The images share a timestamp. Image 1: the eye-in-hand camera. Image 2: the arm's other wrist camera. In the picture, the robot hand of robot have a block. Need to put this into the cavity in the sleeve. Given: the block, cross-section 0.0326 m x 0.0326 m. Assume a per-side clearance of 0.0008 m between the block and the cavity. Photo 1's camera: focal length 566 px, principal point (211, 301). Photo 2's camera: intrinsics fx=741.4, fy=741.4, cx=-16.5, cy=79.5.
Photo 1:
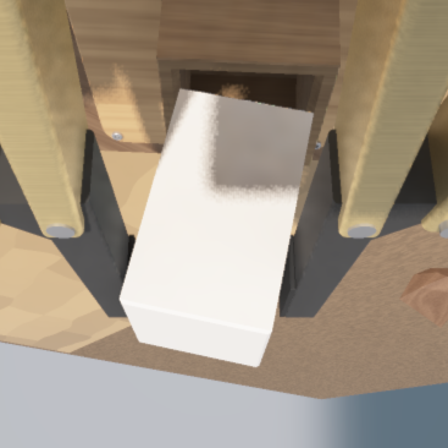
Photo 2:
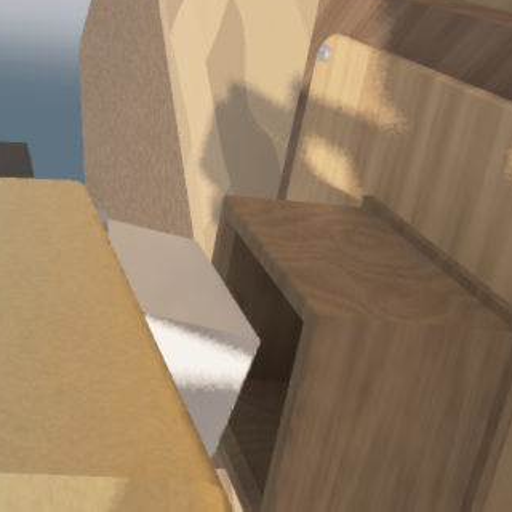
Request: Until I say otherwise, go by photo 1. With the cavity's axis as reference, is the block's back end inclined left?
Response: yes

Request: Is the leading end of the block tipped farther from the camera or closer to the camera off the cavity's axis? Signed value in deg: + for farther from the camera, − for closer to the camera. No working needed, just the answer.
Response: 0.9

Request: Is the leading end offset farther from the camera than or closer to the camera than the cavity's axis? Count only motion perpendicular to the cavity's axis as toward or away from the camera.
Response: closer
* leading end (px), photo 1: (243, 139)
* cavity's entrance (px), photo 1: (243, 119)
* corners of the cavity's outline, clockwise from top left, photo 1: (178, 74), (315, 80), (295, 156), (184, 151)
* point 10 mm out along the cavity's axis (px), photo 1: (242, 150)
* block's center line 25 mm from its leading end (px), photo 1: (223, 221)
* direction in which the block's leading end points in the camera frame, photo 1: [0.21, -0.92, 0.32]
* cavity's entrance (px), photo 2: (239, 354)
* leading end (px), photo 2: (197, 363)
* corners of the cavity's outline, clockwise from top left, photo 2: (226, 228), (296, 325), (255, 504), (197, 374)
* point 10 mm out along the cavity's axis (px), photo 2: (186, 349)
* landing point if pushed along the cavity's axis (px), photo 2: (247, 368)
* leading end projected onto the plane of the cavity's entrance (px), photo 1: (244, 110)
